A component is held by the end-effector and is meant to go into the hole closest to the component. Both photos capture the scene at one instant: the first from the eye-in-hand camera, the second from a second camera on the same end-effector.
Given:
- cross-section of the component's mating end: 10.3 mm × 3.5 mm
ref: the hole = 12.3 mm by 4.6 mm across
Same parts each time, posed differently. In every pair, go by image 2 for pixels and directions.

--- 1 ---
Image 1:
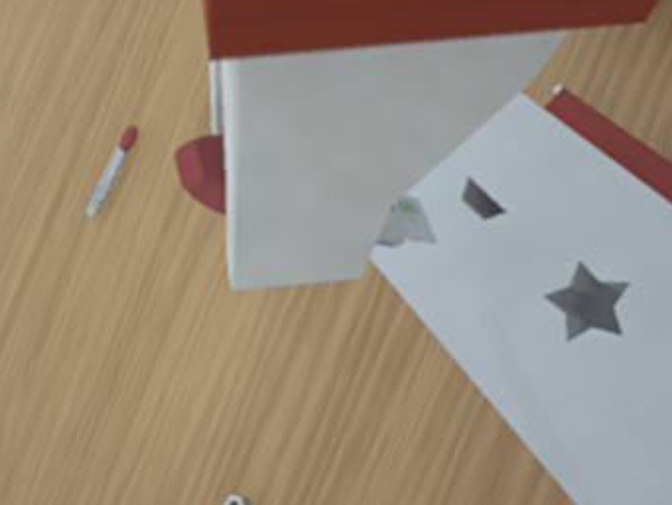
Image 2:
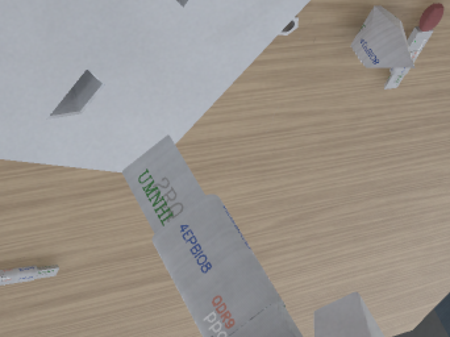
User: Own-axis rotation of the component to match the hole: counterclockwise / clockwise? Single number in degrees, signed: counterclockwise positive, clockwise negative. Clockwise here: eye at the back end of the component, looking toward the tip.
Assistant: +23
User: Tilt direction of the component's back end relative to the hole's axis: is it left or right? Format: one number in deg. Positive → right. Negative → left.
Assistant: +7
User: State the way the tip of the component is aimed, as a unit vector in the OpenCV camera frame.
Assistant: [-0.51, -0.69, 0.52]

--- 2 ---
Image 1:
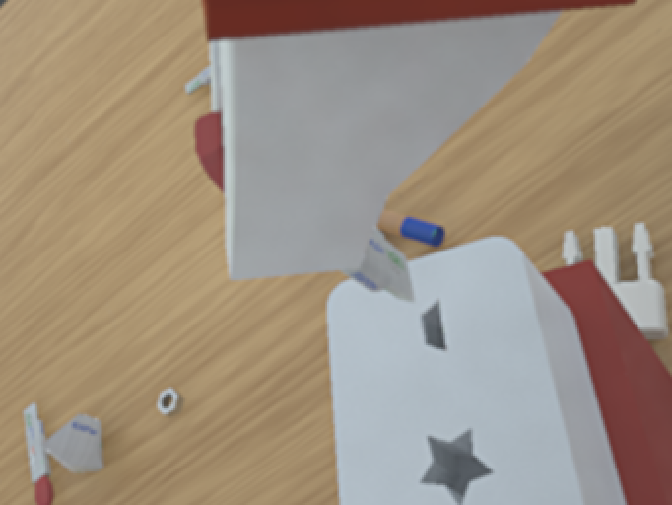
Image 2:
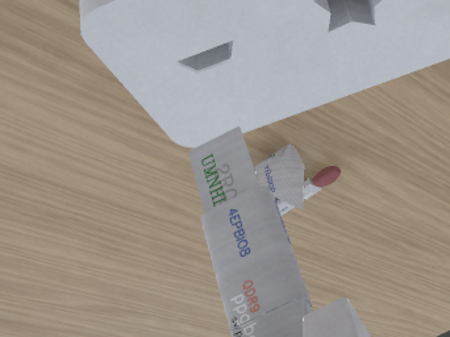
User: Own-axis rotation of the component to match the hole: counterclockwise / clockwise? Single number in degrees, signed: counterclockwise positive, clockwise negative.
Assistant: -1
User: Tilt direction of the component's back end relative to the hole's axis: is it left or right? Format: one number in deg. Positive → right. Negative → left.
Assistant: +6
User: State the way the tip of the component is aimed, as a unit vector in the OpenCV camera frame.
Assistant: [-0.29, -0.71, 0.64]

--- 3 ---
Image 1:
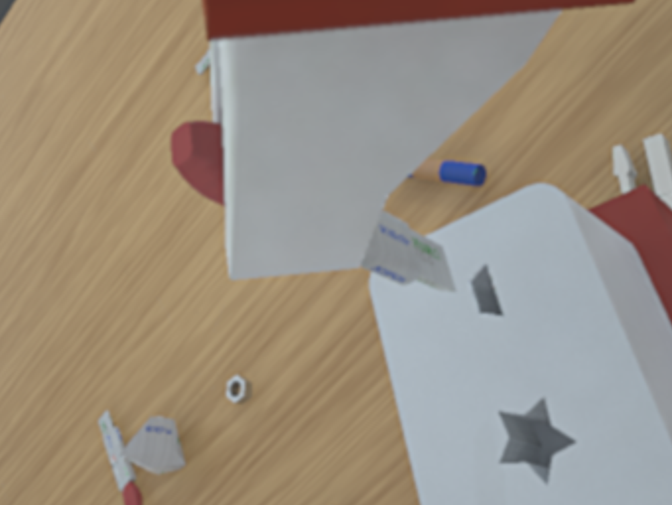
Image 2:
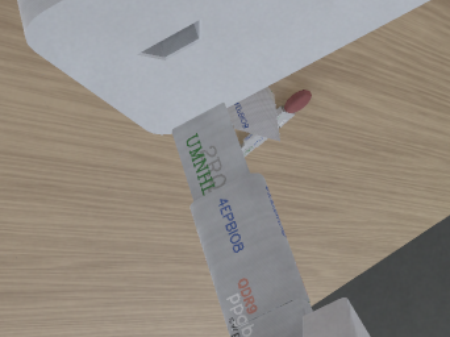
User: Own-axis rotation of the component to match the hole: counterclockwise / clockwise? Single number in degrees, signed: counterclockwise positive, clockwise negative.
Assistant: 0
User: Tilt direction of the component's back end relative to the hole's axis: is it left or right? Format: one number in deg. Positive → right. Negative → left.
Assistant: 0
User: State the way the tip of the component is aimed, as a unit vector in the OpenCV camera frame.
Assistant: [-0.34, -0.81, 0.49]

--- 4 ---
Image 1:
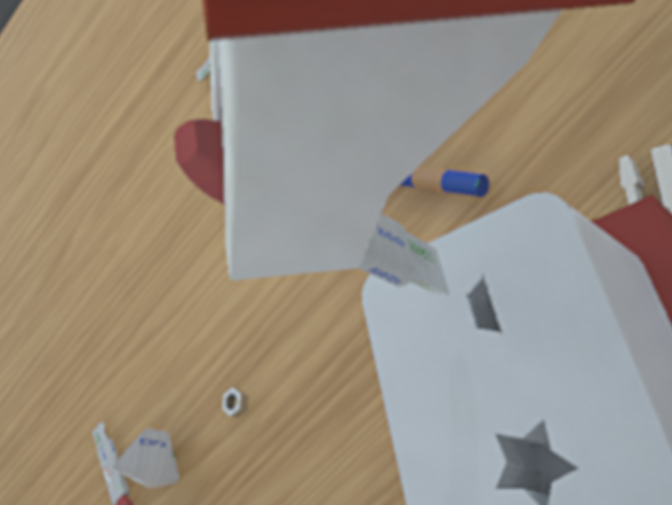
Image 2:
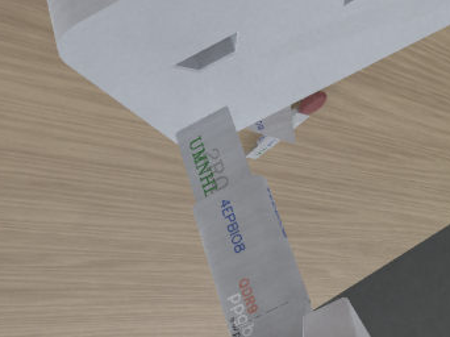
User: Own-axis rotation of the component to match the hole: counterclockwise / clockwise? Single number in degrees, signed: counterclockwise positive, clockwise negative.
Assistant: 0
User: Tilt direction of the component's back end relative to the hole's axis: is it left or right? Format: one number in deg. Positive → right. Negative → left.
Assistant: +1
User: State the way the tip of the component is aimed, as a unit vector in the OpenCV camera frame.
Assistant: [-0.33, -0.79, 0.51]
